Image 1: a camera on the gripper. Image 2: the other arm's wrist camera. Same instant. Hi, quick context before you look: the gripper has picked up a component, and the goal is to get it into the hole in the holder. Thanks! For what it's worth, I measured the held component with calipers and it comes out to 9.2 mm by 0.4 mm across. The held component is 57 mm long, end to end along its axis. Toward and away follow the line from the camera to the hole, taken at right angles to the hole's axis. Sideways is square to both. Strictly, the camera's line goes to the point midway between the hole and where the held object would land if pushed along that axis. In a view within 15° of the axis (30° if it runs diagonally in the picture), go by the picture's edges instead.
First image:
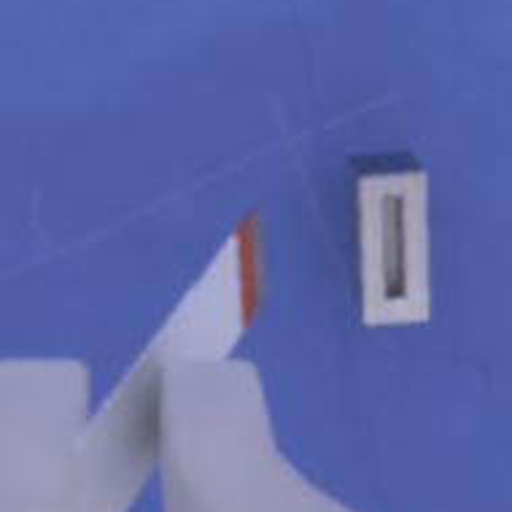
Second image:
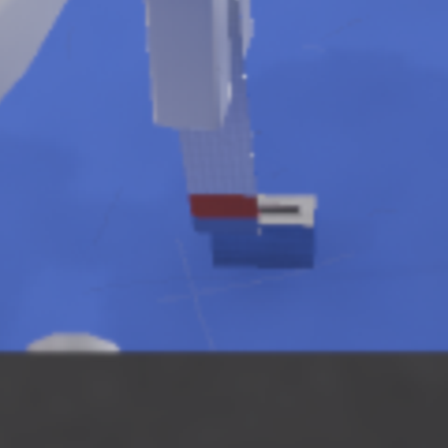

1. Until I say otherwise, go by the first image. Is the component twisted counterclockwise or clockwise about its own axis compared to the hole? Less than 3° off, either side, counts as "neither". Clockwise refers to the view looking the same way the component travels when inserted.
neither

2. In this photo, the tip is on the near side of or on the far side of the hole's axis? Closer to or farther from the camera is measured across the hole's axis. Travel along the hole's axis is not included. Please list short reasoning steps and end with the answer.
The first image: tip at [261, 249], hole at [394, 249]
The second image: tip at [227, 231], hole at [263, 209]
Let g be the gap along the axis, d the offset away from the first image's camera, and s the offset to the right in the first image
s ≈ -11.6 mm
In the first image it looks -5.9 mm out along the axis: 0.33 g + 0.94 d + 0.09 s = -5.9
In the second image it looks -2.8 mm out along the axis: 0.75 g + 0.14 d + 0.65 s = -2.8
Solving: g = 7.8 mm, d = -7.9 mm
Answer: Near side

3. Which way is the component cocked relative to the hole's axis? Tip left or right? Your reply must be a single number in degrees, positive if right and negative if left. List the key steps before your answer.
Tip at [261, 249]
50 mm back along its center line: [111, 464]
If it were straight, that would be at [325, 458]
The difference has a component of 199.8 px left
At about 14.3 px/mm, that's 199.8 / 14.3 = 14.0 mm
Its back end leans asin(14.0 / 50) = 16° that way, so its tip points right
Answer: +16

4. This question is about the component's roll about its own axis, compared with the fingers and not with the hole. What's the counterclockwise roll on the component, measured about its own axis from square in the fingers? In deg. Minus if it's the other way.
+5

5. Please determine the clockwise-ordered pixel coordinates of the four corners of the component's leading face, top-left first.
[256, 202], [261, 202], [266, 295], [261, 295]

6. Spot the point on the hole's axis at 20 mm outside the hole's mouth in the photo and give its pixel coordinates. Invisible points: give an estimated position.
[429, 315]

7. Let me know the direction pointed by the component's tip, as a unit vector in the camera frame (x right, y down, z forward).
[0.29, -0.36, 0.89]

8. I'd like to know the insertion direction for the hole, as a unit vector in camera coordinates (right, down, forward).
[0.00, -0.35, 0.94]

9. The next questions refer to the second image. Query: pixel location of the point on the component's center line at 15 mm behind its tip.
[220, 173]

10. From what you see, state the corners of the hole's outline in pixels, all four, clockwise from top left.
[229, 204], [299, 206], [298, 214], [227, 212]

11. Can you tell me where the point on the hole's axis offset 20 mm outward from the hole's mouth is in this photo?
[260, 103]

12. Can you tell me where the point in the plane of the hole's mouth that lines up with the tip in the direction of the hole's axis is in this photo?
[229, 273]

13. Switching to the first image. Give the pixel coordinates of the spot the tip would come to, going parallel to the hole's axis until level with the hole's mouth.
[254, 226]

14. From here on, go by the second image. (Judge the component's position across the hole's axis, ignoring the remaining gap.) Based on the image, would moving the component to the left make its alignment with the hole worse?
Yes

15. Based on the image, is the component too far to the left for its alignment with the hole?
Yes
